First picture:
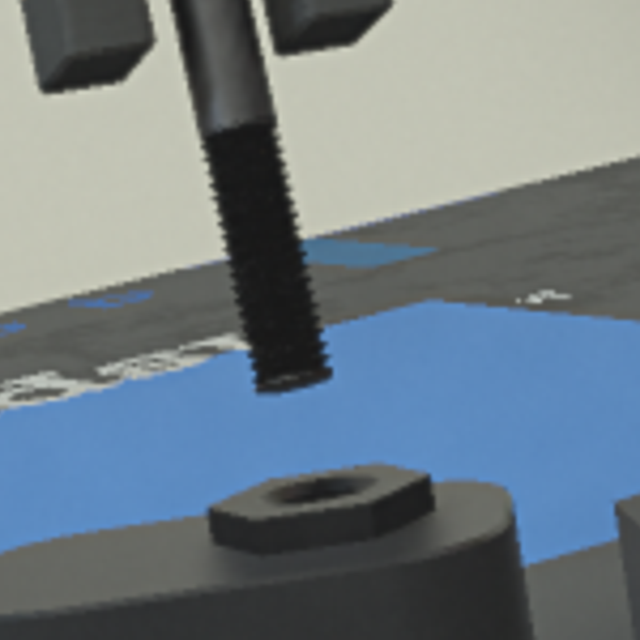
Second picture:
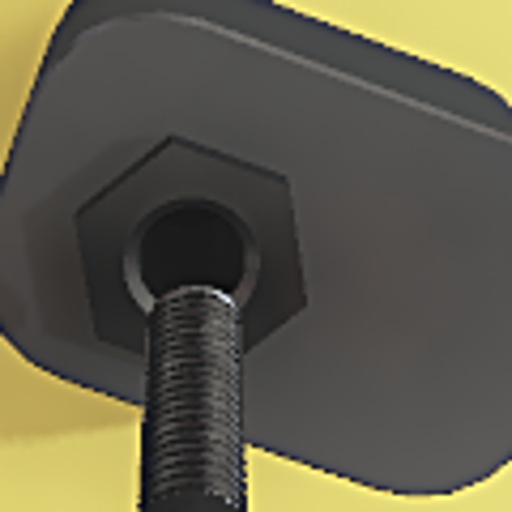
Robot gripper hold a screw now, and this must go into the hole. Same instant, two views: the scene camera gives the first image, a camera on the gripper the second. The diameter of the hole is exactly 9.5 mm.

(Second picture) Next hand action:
Tilt the screw's back end 2.6° to the right and 17.9° toward the viewer, pivoting on its leading end. Shift the screw 2.1 mm toward the viewer. Then push it straight in.
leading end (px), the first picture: (294, 385)
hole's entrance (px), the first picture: (318, 490)
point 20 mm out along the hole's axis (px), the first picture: (285, 283)
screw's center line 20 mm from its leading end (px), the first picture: (250, 183)
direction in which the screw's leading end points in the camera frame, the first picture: [0.22, 0.95, -0.23]
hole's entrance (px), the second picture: (191, 263)
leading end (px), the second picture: (194, 322)
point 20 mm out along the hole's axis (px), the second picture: (196, 335)
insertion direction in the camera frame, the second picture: [-0.03, -0.25, 0.97]
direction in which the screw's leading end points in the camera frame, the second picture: [0.00, -0.54, 0.84]
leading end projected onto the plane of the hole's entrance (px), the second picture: (192, 287)
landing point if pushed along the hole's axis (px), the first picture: (311, 487)
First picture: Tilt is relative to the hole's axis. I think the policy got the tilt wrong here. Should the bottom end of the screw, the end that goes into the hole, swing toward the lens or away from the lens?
away
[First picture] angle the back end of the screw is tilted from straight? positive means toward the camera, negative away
-17.8°
